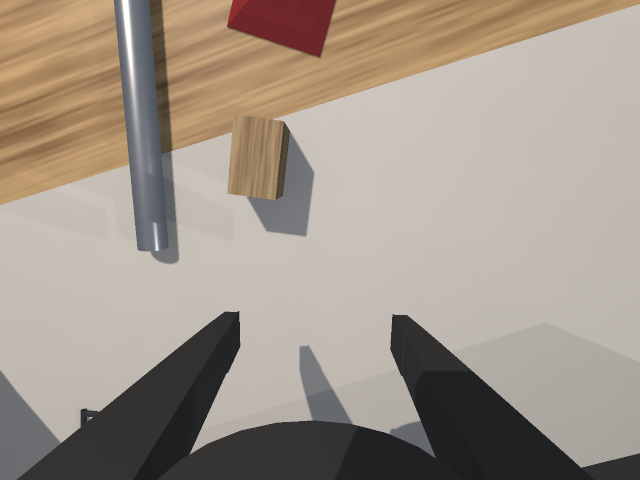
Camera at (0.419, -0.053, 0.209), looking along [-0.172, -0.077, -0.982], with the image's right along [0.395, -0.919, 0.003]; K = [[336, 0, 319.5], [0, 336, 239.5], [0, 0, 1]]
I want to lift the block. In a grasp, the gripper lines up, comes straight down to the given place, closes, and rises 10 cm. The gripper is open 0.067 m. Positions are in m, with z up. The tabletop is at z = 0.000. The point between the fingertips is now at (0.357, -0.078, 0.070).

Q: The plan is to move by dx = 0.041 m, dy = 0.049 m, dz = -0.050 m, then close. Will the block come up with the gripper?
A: Yes

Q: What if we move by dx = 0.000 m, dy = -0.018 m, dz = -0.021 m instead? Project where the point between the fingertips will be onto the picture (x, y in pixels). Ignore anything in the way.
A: (349, 324)

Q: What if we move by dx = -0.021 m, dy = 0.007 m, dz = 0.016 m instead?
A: (279, 386)

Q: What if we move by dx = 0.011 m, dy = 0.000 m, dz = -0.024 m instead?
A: (324, 291)

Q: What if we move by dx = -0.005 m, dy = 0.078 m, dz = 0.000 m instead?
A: (143, 273)

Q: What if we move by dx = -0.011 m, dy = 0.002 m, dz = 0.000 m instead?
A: (301, 349)

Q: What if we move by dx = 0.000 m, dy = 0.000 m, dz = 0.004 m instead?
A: (315, 333)
